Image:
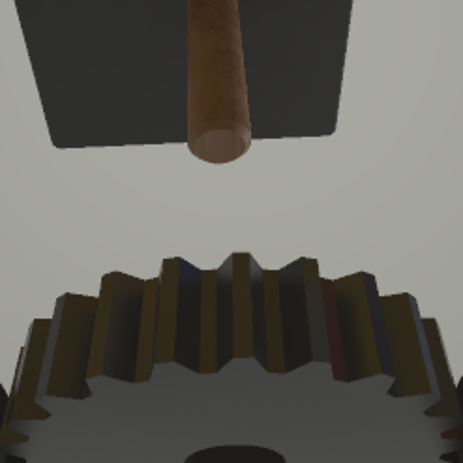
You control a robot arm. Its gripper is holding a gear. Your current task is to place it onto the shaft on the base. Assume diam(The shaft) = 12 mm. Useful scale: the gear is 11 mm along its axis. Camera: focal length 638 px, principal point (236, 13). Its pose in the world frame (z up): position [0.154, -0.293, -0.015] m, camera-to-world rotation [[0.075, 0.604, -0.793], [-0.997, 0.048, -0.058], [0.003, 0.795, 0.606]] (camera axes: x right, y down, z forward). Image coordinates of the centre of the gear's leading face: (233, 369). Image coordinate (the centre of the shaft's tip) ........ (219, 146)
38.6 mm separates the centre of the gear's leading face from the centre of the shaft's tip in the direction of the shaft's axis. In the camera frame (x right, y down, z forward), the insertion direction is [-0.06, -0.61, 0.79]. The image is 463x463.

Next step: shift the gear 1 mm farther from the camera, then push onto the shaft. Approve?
Not yet. That move goes the wrong way. Tilt the gear's tail end 2° right, pivoting on its leading end. Move the gear 1 mm closer to the camera. Then slide it straight on.
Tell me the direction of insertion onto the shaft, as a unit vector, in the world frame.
[-1.00, -0.02, 0.00]
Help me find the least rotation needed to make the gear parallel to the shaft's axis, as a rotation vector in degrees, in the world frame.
[0, 0, -2]
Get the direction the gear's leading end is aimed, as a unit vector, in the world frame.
[-1.00, -0.06, -0.01]
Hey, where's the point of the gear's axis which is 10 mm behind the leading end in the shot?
(234, 453)
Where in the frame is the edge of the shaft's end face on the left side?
(193, 148)
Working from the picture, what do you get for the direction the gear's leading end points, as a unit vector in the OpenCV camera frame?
[-0.02, -0.61, 0.79]
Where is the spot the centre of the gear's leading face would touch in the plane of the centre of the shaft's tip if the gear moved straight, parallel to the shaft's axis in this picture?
(221, 150)
